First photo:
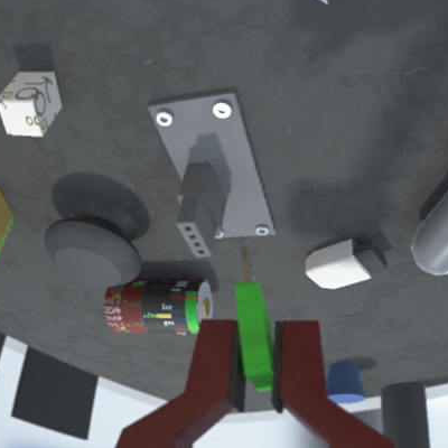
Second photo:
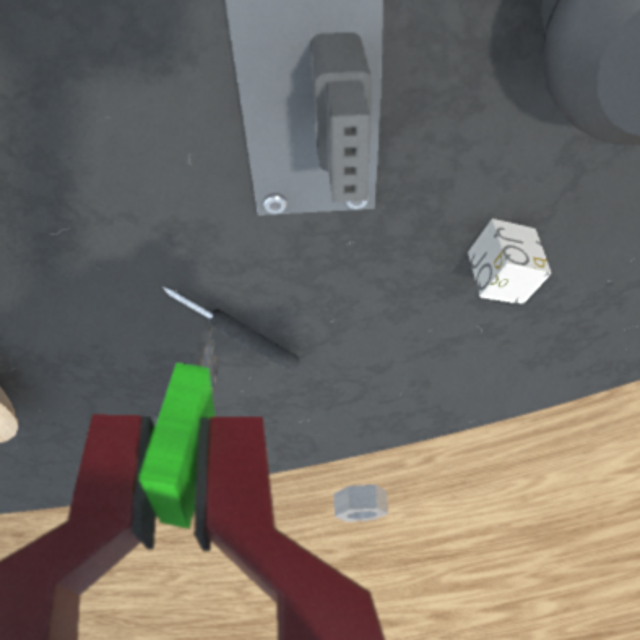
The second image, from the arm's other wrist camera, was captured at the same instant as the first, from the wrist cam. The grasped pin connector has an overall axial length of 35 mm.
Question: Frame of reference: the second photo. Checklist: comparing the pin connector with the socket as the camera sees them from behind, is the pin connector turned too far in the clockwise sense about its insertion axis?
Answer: Yes

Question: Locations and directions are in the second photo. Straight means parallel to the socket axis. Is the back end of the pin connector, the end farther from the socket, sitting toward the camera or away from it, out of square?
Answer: Toward the camera

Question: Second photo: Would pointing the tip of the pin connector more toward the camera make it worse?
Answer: No

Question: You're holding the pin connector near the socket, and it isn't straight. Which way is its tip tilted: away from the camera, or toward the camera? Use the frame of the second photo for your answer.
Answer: away

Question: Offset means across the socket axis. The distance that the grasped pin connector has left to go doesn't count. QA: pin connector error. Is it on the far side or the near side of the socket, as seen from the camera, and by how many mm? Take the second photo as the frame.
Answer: Far side, 25.8 mm

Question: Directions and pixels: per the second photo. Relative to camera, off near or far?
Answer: Far

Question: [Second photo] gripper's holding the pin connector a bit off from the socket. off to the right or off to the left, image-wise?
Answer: to the left

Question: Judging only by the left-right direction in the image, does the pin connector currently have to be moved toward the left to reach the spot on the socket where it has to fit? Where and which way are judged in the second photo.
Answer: No

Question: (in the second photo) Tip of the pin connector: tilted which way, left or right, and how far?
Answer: 10° to the right

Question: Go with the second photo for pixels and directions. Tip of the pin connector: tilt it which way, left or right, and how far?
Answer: 10° to the left
